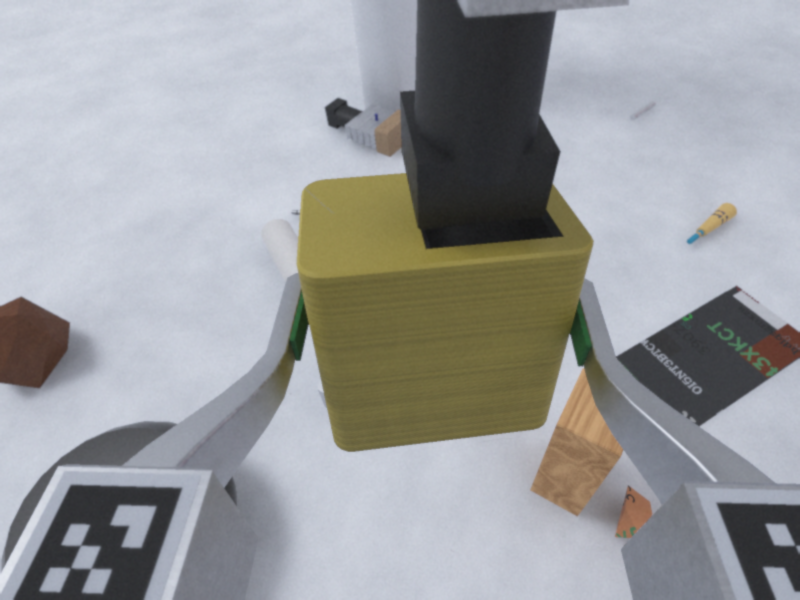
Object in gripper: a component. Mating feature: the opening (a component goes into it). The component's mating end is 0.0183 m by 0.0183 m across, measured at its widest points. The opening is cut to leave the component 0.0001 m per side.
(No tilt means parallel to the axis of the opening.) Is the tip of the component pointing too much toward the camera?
No
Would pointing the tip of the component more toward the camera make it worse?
No
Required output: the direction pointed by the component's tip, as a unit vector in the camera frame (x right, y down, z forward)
[0.02, 0.63, 0.77]
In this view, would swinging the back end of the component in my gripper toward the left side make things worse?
No
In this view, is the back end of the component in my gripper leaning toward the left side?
No
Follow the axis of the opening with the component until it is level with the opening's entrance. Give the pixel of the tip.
(466, 208)
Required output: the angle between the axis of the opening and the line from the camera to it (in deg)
60.1
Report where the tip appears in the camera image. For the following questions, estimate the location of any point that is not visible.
(468, 186)
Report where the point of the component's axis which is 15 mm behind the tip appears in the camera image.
(476, 92)
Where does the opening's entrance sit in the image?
(479, 207)
